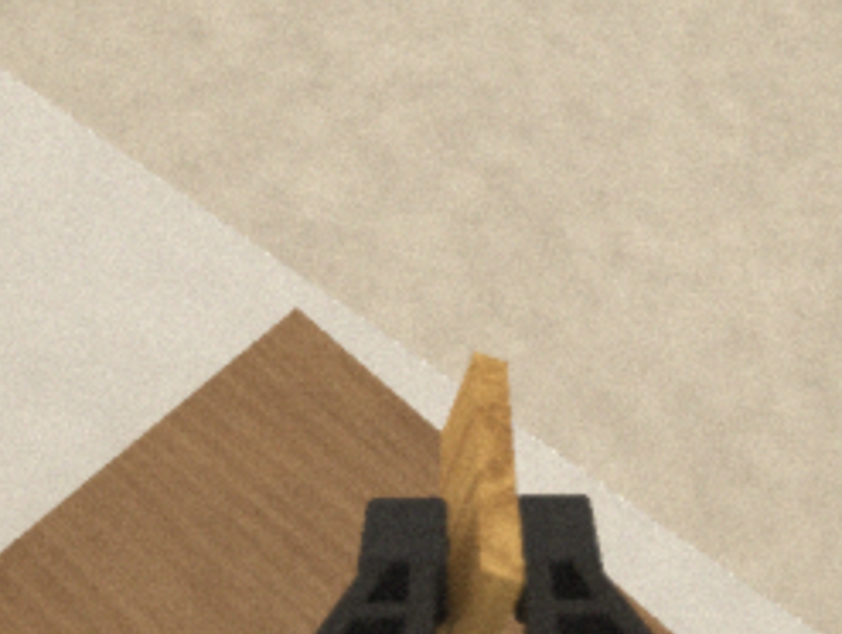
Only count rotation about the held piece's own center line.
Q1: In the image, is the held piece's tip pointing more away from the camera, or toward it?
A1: away

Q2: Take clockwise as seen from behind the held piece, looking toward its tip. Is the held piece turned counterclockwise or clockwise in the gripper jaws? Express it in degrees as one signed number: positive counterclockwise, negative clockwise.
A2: -21

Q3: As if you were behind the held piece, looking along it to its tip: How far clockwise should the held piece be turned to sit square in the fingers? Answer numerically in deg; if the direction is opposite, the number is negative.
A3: -21

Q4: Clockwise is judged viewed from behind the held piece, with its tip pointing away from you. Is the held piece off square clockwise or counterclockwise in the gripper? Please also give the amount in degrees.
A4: clockwise, 21 degrees

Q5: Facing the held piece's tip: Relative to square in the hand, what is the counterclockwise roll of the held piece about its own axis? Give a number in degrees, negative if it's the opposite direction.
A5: 21
